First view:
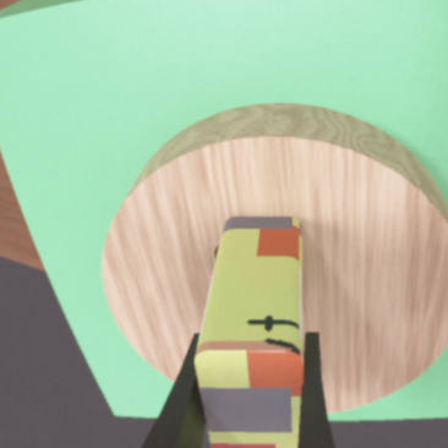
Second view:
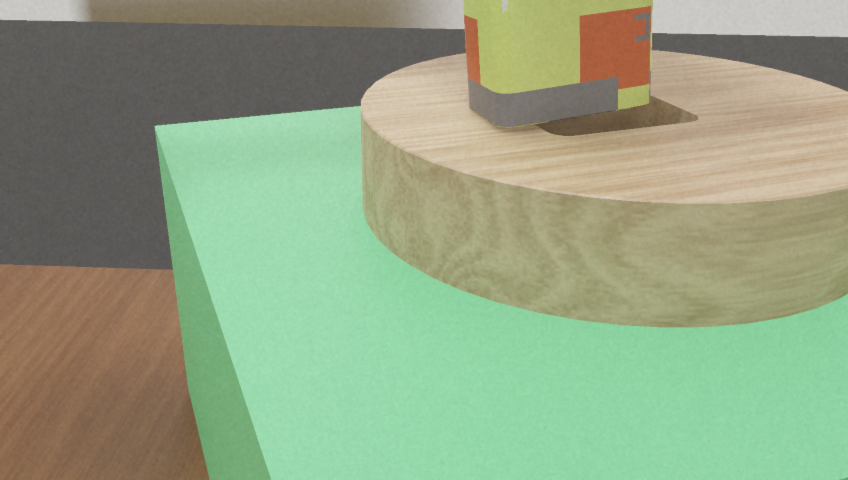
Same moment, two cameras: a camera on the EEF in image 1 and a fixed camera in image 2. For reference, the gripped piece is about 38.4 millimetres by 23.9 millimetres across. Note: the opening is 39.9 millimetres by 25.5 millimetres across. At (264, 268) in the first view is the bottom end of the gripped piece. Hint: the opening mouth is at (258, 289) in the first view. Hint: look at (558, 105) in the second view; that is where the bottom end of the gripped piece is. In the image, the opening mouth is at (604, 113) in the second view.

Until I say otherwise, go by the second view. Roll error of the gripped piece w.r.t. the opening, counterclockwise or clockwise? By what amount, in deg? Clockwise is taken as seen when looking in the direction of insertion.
Clockwise, 4°

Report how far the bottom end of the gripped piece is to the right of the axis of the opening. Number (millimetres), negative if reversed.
-10.9

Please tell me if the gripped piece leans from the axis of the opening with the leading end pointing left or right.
Right

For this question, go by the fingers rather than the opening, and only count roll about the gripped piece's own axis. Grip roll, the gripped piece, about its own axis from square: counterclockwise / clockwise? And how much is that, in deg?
Clockwise, 4°

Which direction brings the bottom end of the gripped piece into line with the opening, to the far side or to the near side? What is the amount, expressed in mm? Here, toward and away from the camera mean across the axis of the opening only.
Far side, 2.9 mm

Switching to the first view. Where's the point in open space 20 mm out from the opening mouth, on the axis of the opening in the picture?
(251, 332)

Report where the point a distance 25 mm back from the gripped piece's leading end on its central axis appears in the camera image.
(259, 318)

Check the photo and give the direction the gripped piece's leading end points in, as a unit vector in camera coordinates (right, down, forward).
[-0.06, -0.58, 0.81]

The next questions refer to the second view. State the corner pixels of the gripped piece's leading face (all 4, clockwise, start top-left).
(464, 106), (606, 83), (657, 104), (501, 130)

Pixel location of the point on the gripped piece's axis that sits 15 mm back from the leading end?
(556, 41)

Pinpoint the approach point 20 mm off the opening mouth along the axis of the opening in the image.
(613, 28)

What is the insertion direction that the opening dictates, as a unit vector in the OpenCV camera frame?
[-0.01, 0.91, 0.42]

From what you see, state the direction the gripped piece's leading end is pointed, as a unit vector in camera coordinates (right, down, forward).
[0.08, 0.91, 0.40]

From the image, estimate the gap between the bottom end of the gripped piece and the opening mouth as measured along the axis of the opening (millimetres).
2.1 mm

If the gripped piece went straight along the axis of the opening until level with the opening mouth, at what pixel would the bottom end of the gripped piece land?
(557, 113)

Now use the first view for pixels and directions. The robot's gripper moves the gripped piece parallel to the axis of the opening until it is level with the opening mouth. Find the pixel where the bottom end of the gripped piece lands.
(264, 264)

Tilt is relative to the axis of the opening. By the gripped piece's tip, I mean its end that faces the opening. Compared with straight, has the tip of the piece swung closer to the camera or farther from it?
farther
